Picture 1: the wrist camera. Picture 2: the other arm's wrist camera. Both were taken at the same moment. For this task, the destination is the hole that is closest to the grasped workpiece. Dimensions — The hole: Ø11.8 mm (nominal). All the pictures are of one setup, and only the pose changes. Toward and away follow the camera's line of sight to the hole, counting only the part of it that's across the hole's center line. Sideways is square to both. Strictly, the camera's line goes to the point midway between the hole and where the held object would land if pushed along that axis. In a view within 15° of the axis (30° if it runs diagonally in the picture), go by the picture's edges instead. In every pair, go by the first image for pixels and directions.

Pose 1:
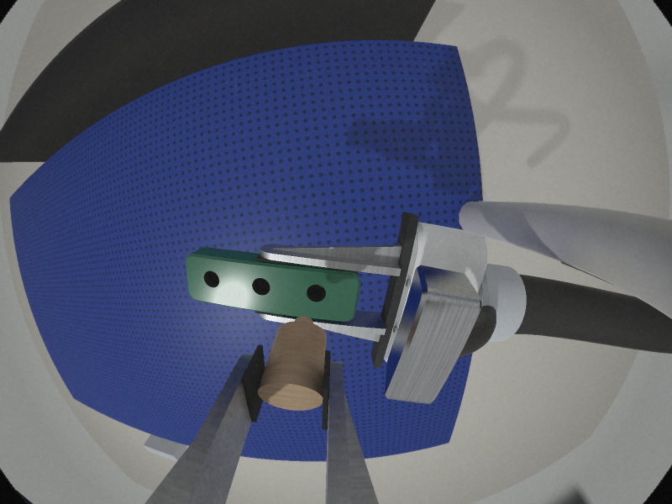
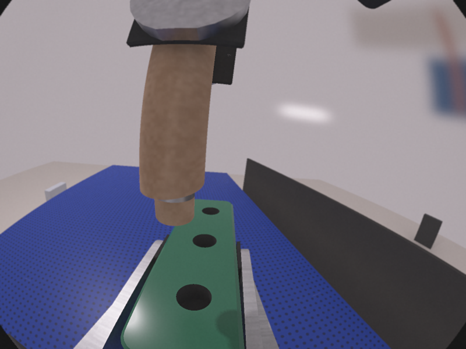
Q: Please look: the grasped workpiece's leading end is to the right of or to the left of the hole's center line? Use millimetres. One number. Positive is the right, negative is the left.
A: -3.6

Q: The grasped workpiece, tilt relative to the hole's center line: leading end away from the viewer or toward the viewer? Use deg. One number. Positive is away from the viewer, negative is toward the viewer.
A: +2

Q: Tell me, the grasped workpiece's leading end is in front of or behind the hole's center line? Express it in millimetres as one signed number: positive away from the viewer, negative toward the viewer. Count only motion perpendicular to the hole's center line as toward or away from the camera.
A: +4.8

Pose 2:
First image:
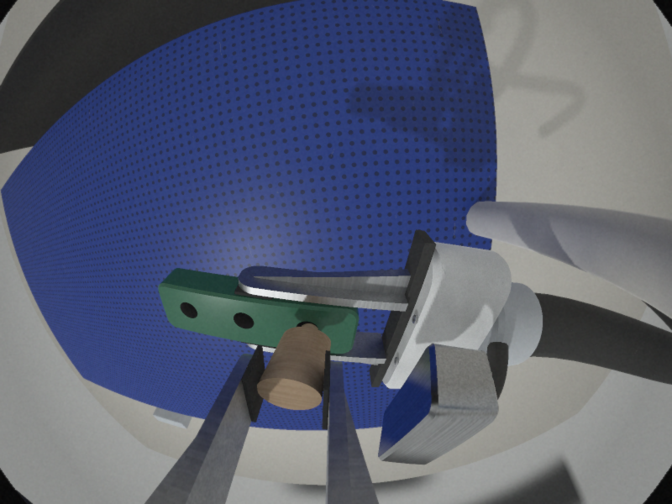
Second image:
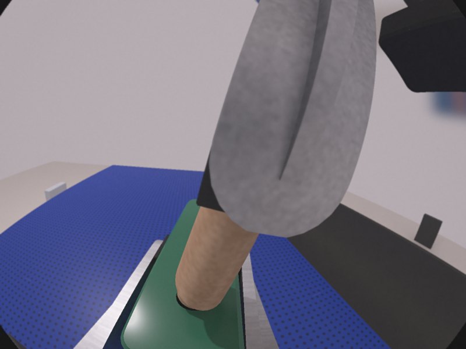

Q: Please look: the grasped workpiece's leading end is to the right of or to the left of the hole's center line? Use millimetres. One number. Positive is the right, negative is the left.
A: +1.4

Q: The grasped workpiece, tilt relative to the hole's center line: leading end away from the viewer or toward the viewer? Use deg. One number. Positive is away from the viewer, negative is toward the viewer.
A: +18

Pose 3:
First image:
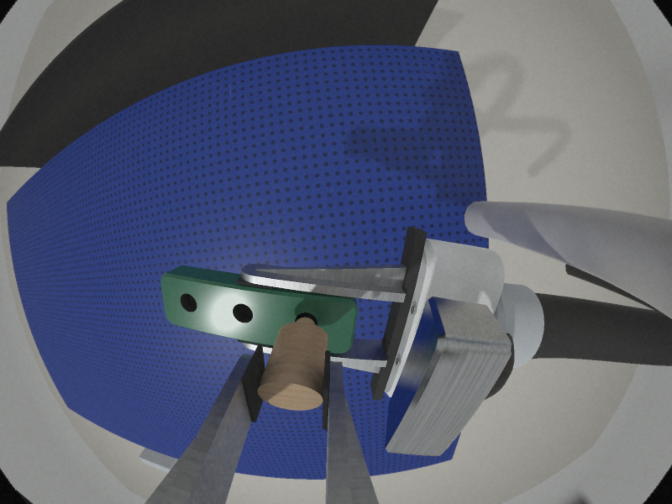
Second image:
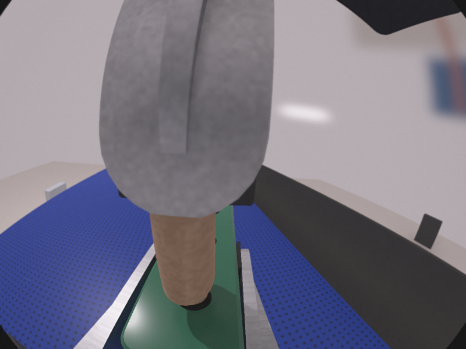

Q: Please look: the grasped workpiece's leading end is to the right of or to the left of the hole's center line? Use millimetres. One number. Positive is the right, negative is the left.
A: +0.1

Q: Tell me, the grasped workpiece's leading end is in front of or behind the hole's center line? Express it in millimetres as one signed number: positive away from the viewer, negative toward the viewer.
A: +0.6

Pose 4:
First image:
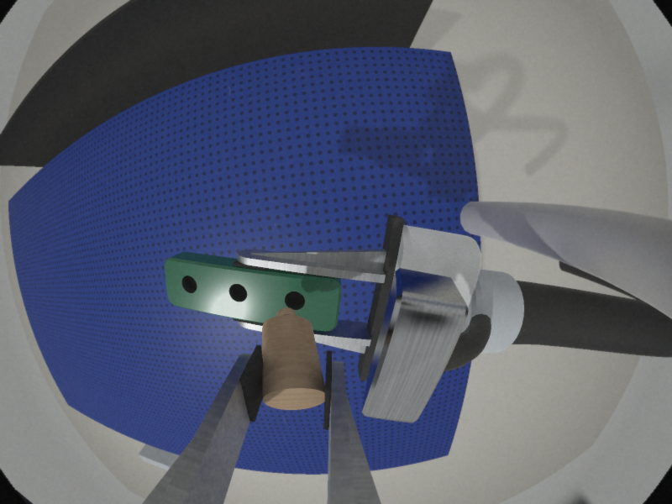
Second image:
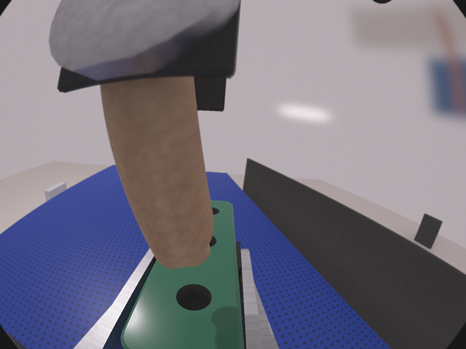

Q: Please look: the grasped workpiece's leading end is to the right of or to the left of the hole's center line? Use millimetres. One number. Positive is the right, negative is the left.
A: -1.5

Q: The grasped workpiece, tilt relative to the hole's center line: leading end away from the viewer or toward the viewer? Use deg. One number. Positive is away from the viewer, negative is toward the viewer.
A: -4
